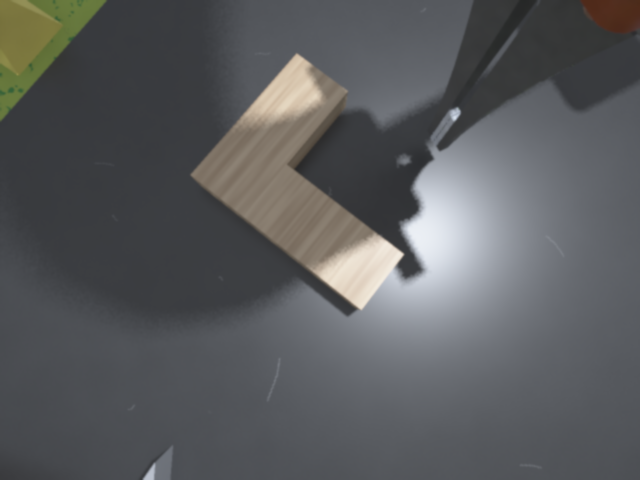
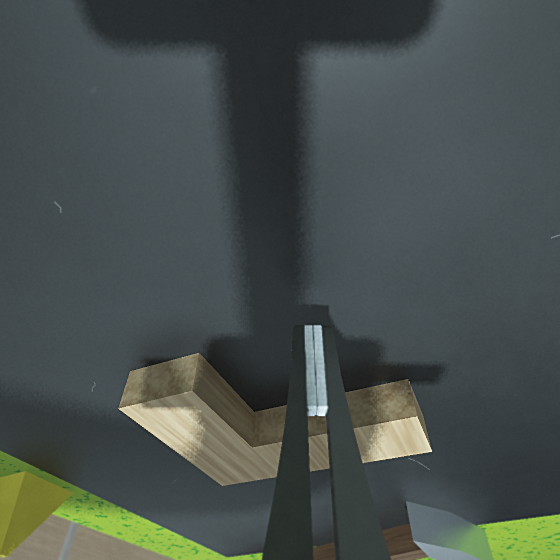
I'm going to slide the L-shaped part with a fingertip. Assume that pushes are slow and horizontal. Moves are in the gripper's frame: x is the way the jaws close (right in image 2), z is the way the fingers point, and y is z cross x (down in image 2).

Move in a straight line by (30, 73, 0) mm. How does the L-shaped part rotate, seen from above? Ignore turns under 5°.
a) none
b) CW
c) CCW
b
